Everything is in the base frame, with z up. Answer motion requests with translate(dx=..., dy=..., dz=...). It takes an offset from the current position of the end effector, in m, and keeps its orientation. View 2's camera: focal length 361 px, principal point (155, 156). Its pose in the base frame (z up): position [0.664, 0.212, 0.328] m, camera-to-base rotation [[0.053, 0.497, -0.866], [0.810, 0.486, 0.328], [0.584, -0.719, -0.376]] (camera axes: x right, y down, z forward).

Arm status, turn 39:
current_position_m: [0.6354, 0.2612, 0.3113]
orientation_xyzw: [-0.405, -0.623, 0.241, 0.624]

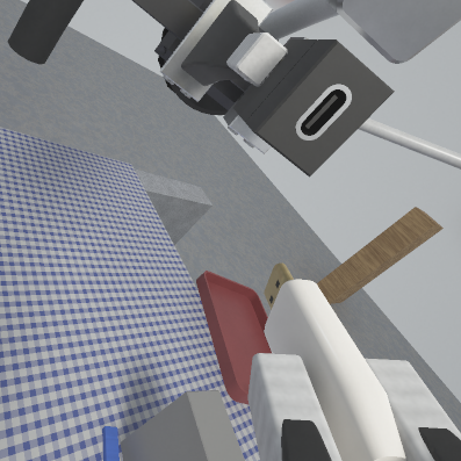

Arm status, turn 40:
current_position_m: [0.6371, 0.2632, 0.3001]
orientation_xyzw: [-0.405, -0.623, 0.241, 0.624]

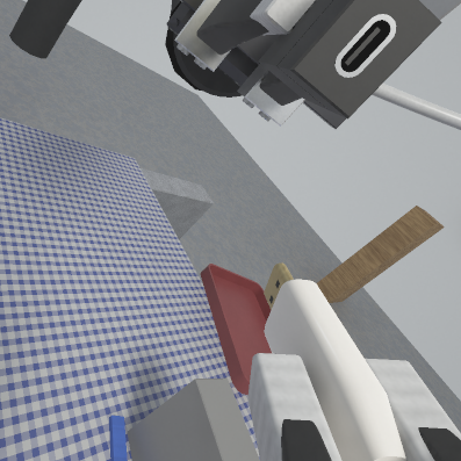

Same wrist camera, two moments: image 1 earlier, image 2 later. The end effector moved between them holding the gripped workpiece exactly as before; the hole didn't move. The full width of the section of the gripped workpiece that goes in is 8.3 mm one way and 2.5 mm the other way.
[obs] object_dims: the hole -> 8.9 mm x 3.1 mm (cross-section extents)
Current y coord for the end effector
0.2632 m

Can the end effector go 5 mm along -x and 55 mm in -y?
translate(dx=-0.0050, dy=-0.0550, dz=0.0000)

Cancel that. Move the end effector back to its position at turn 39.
translate(dx=-0.0017, dy=-0.0020, dz=0.0112)
